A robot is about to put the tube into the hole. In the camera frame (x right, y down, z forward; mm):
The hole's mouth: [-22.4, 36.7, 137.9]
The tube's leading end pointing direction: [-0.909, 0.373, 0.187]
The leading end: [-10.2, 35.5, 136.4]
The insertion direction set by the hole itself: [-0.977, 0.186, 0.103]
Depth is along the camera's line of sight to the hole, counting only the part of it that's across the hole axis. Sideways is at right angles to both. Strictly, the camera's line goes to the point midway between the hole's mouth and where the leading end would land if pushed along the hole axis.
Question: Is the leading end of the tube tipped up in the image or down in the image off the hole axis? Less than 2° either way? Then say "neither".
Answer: Down

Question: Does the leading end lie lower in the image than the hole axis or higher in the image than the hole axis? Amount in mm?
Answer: Lower, 1 mm

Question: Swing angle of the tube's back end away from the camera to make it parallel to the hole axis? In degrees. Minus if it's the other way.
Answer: 8
